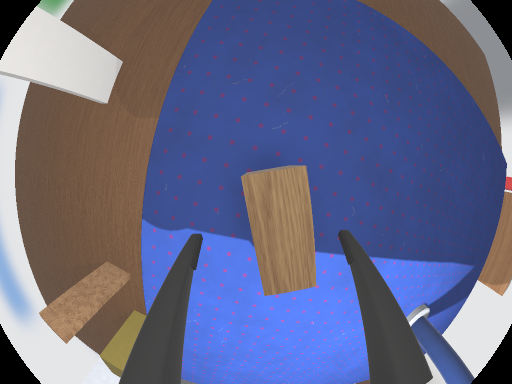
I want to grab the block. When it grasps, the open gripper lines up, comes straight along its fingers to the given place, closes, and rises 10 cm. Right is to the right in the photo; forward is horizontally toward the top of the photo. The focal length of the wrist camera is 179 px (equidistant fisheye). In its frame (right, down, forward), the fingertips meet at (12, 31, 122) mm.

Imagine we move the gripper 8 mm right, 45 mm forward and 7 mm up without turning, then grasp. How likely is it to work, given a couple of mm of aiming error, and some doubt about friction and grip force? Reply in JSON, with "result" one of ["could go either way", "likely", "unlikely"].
{"result": "unlikely"}

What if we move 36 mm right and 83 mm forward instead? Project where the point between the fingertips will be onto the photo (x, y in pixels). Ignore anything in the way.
(325, 116)

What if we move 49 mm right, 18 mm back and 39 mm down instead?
(318, 236)

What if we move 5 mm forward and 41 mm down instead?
(269, 213)

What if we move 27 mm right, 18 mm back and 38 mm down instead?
(297, 237)

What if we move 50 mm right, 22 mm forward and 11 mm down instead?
(336, 200)

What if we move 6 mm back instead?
(272, 244)

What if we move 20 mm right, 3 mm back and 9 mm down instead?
(297, 234)

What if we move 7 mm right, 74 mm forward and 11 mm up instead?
(286, 122)
